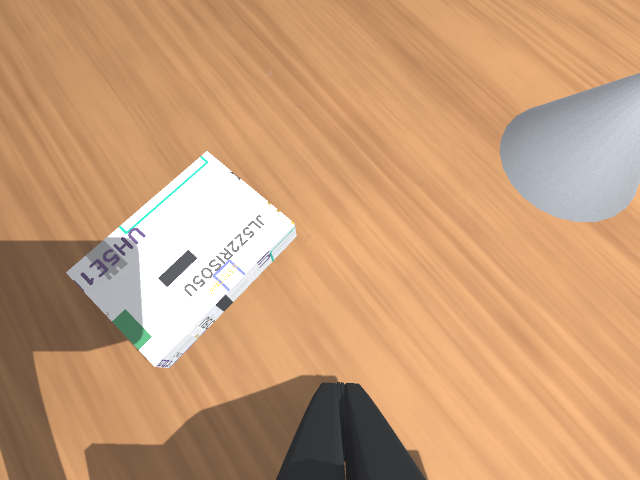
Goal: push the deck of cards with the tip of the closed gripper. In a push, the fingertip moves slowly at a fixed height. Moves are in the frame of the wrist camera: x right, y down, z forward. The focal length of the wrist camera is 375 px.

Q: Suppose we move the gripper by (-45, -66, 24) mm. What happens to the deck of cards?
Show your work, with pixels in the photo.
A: The push goes from (339, 396) to (243, 238).
In the photo, it goes mostly up.
The center of mass is at (189, 253). Projected to the push's height, it's at (186, 250).
The push's line passes right of the center of mass.
Pushing up, right of the center of mass, turns it counterclockwise.
Answer: It slides, and turns counterclockwise by about 20° (seen from above).
